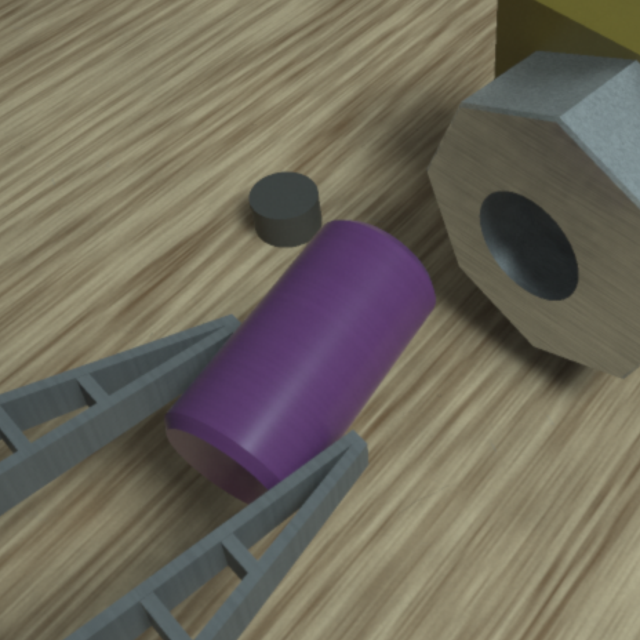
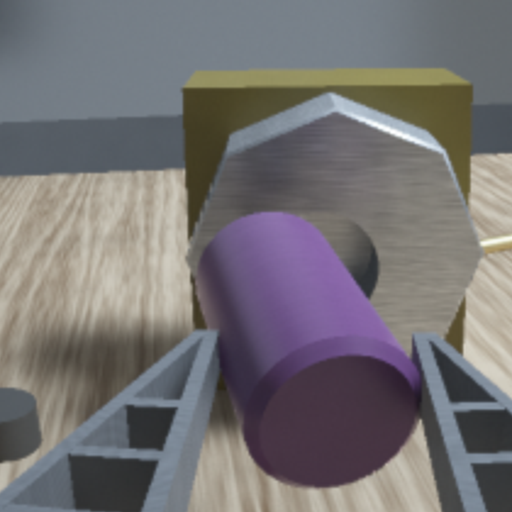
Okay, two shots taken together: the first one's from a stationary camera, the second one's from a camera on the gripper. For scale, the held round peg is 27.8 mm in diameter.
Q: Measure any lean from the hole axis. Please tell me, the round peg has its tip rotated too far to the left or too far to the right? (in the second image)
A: Too far to the left.
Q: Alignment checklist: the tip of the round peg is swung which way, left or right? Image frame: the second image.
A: left
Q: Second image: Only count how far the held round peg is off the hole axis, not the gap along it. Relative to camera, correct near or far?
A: Far
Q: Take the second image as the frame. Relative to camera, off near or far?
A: Near
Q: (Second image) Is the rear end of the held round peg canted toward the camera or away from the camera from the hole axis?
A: Away
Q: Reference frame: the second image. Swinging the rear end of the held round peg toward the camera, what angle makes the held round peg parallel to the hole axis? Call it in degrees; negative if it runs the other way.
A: 7
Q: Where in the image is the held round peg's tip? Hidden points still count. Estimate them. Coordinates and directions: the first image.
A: [382, 263]
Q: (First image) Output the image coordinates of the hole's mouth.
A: [527, 247]
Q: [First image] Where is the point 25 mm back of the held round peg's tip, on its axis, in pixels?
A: [310, 356]
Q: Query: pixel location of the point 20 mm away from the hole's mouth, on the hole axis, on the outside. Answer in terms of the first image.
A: [466, 297]
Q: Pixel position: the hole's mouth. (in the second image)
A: [318, 270]
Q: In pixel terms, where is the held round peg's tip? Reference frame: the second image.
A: [263, 273]
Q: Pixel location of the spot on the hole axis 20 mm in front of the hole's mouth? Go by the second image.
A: [323, 301]
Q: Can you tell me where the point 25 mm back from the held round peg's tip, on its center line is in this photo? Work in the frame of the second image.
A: [294, 335]
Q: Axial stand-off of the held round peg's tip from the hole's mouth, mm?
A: 32.0 mm
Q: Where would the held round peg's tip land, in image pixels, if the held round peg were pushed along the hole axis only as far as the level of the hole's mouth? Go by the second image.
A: [265, 226]
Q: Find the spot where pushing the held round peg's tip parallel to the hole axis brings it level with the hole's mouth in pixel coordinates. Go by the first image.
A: [487, 184]
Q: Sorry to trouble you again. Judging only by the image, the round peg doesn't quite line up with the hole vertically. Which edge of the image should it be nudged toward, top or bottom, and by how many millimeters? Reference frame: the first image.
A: Bottom, 16.3 mm
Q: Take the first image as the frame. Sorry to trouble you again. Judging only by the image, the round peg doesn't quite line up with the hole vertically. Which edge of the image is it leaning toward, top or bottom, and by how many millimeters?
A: Top, 16.3 mm
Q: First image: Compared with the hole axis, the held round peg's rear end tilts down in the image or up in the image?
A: Down
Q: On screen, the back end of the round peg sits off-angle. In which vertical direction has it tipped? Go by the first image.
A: Down
